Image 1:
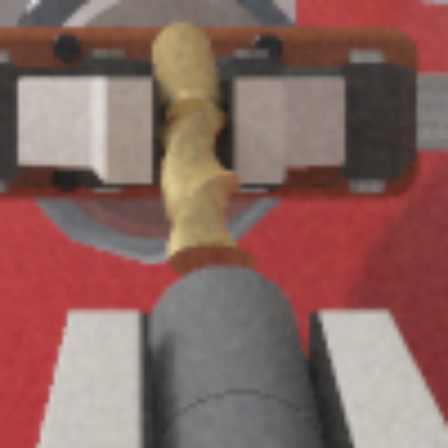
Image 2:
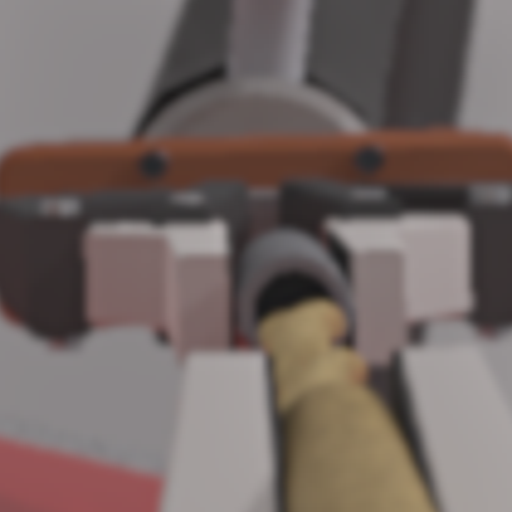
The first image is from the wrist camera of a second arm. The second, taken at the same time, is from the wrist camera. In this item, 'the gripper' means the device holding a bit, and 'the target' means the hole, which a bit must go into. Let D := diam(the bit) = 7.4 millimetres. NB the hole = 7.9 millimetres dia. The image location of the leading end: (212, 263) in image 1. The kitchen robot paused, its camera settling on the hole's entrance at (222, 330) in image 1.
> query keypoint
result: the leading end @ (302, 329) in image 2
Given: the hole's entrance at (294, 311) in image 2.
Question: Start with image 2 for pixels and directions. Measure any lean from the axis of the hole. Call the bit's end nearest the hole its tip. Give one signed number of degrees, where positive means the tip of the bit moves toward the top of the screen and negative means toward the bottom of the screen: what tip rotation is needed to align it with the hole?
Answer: -3
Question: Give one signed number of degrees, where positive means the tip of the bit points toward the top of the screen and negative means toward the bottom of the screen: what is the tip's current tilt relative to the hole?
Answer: 3
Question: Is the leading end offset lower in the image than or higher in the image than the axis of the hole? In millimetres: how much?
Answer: lower, 0.1 mm
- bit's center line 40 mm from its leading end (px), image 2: (340, 455)
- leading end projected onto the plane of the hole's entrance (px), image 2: (295, 312)
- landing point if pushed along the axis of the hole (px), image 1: (221, 331)
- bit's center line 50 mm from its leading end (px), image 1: (187, 84)
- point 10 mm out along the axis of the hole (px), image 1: (215, 268)
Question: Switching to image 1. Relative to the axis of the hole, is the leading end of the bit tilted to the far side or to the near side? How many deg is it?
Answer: near side, 3 degrees
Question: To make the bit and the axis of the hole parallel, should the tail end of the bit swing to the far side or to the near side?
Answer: near side
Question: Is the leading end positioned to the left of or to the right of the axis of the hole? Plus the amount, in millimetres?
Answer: left, 0.1 mm
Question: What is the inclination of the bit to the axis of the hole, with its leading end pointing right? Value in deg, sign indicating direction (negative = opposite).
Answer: 1
